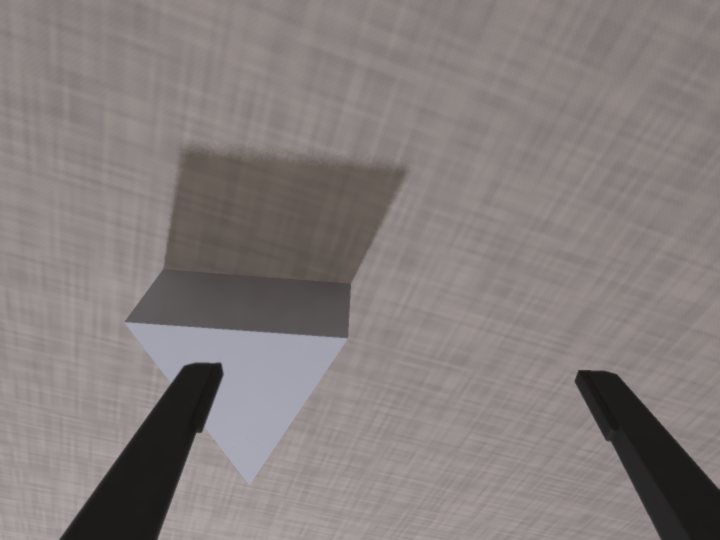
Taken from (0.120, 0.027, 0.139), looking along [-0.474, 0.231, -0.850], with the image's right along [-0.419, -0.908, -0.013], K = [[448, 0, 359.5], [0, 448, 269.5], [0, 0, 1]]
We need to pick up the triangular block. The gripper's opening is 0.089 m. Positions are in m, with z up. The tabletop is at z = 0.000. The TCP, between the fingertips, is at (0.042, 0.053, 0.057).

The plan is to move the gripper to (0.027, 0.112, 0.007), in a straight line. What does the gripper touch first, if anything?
The triangular block

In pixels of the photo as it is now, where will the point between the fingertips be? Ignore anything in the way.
(267, 351)

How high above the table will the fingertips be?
0.007 m
